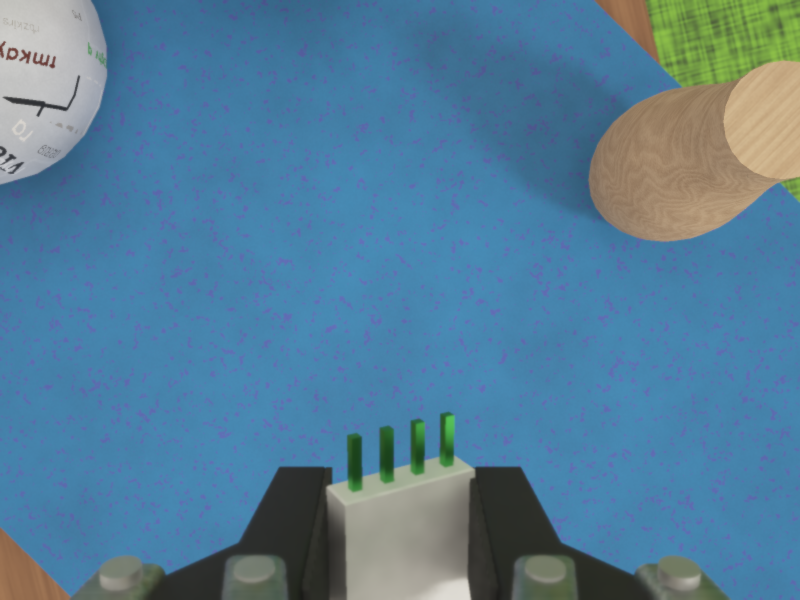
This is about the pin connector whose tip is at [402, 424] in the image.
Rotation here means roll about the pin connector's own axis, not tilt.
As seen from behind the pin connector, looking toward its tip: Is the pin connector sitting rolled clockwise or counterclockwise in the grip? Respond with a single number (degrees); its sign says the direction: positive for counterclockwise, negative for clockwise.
-29.8
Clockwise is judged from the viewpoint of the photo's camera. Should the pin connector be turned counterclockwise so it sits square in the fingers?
no
